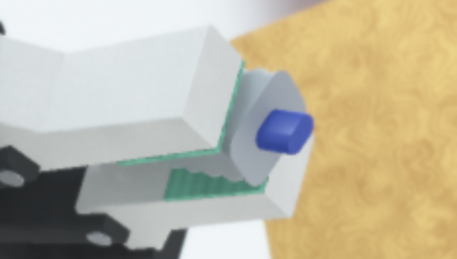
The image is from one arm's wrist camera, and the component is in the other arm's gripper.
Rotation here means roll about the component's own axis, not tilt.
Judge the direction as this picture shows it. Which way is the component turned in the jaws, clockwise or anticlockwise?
Clockwise
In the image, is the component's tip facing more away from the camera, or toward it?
Toward
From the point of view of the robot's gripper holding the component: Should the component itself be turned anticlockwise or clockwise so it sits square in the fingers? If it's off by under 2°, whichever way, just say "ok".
Clockwise
